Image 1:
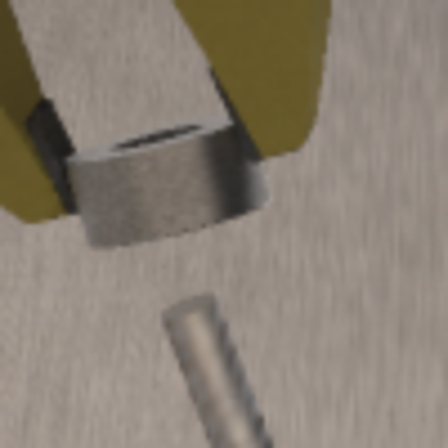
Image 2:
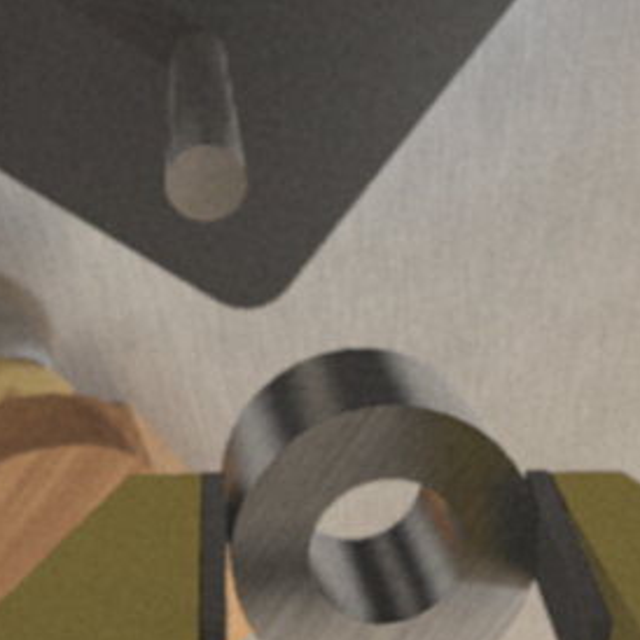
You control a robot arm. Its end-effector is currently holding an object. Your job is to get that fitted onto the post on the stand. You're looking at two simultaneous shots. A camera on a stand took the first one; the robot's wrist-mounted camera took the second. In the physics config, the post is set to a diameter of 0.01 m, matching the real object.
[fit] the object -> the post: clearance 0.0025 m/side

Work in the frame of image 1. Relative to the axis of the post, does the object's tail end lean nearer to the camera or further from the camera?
Further
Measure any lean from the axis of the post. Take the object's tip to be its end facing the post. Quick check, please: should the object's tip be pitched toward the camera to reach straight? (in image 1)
No
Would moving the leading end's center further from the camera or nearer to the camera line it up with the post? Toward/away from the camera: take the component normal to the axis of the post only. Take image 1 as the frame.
Further
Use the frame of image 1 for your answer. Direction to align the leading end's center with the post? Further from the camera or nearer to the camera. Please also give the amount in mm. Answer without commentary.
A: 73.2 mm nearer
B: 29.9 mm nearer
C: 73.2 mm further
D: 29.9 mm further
D
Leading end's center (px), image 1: [179, 223]
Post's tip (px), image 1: [188, 306]
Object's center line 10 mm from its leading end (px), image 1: [163, 161]
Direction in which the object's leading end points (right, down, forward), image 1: [0.23, 0.95, 0.22]
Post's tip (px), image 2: [206, 183]
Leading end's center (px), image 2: [354, 475]
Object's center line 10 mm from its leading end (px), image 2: [377, 529]
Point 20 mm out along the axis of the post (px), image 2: [210, 257]
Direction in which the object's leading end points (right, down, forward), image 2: [-0.07, -0.14, 0.99]
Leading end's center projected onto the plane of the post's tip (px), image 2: [326, 364]
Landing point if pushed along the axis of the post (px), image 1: [226, 346]
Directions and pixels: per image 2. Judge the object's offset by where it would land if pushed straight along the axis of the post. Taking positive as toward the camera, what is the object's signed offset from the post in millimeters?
-28.1 mm
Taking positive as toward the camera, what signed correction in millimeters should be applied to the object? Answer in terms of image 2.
+28.1 mm
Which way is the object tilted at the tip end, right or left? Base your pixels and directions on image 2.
Left
